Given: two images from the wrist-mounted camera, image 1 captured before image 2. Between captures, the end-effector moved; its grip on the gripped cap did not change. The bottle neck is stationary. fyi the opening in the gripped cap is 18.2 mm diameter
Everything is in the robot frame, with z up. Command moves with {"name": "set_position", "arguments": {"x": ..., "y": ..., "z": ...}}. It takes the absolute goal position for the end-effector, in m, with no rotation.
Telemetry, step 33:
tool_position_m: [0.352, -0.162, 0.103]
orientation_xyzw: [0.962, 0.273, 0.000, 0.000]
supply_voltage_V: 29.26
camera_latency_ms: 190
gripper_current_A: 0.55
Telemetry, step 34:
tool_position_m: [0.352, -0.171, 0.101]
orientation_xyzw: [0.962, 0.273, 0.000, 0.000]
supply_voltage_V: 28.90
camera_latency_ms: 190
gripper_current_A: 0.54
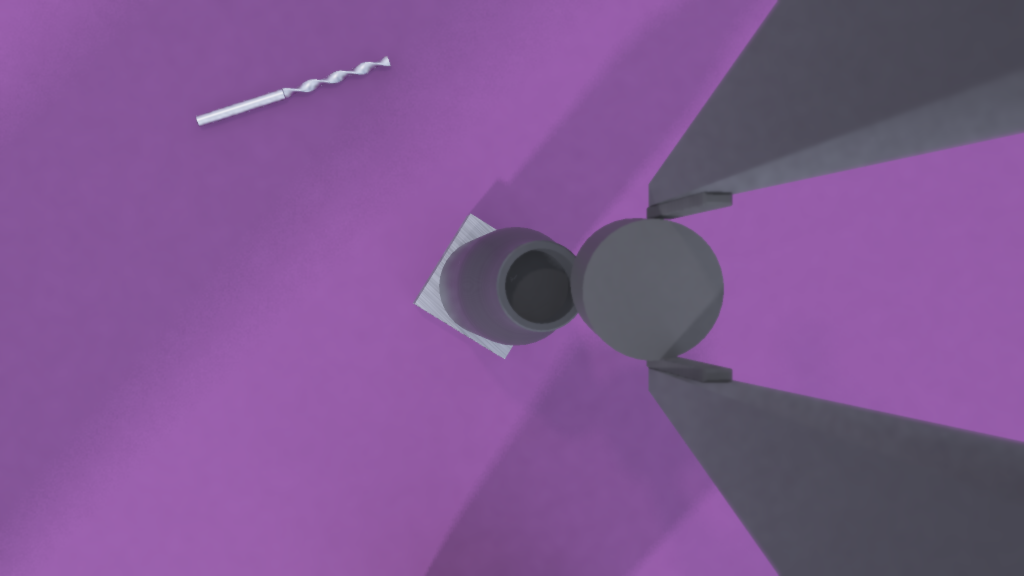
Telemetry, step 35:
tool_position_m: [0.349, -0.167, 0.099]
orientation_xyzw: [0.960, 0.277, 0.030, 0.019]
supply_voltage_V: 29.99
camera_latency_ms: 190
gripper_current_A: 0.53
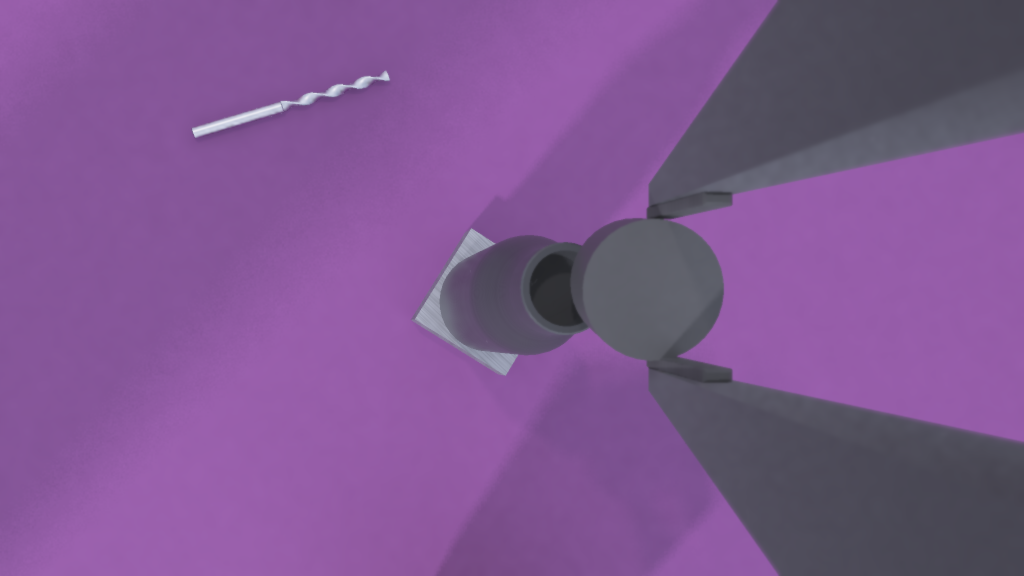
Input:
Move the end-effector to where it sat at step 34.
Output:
{"name": "set_position", "arguments": {"x": 0.352, "y": -0.171, "z": 0.101}}

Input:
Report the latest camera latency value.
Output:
190 ms
